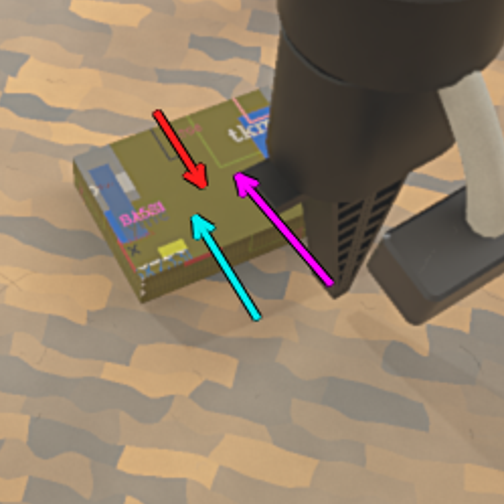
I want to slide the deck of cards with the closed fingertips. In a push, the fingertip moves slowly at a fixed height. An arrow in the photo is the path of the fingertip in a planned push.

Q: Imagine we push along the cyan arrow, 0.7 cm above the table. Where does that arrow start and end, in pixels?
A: From (256, 317) to (195, 218)

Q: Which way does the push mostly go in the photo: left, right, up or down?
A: up

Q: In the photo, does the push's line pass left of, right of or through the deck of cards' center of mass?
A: Left of it

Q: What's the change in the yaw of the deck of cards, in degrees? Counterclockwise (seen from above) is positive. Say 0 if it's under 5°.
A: -10
